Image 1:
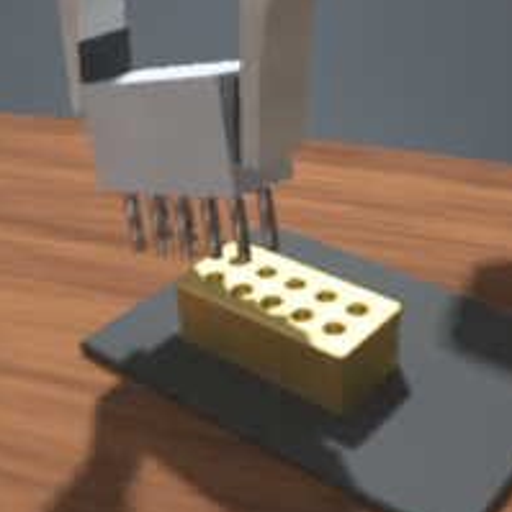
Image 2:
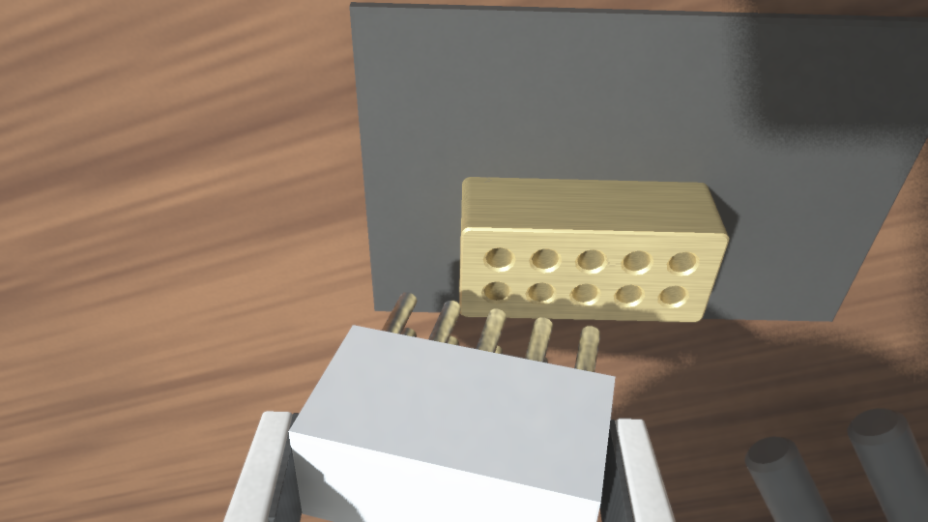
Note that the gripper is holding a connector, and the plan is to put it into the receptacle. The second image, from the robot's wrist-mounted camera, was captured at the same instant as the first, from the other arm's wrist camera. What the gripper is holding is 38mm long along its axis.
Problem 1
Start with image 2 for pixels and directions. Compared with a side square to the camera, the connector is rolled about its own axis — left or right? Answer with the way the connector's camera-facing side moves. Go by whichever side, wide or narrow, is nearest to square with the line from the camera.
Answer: Left

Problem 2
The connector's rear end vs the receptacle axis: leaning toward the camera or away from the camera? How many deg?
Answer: Toward, 10°

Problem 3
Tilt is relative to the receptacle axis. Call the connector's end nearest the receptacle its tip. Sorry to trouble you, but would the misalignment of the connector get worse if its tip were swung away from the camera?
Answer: Yes

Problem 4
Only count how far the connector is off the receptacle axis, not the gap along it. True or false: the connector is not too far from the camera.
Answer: False

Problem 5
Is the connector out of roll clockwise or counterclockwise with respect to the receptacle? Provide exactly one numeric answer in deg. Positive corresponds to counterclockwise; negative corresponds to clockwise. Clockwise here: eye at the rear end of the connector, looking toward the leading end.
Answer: 0

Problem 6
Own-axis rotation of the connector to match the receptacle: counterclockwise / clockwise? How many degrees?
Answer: 0°

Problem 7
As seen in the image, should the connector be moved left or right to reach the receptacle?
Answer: Right

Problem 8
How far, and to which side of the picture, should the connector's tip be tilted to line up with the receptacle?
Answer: 12° to the left

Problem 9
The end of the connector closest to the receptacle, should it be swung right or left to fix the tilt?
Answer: It should be swung left.

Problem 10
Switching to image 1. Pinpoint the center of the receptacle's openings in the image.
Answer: (283, 292)

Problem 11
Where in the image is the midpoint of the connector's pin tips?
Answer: (203, 249)

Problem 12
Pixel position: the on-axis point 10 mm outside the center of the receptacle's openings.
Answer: (281, 251)

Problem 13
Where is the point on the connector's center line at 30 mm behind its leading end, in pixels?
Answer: (179, 109)

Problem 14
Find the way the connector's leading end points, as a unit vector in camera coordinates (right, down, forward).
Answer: [0.11, 0.92, 0.38]

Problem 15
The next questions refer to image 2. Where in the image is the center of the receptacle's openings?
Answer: (588, 278)

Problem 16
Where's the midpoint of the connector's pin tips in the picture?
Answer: (495, 334)

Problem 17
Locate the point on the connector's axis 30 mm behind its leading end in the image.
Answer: (451, 465)

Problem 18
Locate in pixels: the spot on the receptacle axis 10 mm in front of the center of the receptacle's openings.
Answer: (595, 319)

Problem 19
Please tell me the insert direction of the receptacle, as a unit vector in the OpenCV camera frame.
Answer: [0.01, -0.66, 0.75]

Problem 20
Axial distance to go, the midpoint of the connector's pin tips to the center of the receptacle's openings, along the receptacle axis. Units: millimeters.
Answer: 8 mm

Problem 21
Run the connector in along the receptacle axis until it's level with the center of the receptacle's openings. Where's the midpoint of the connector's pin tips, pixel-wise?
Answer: (494, 301)

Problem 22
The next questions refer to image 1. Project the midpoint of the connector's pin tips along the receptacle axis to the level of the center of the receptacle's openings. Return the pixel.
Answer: (206, 281)

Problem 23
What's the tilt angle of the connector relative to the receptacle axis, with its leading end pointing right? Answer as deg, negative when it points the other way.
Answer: 5

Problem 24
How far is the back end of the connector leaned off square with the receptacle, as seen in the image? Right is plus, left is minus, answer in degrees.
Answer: -5°

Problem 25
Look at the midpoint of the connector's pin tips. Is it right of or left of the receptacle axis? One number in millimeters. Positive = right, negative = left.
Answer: -16
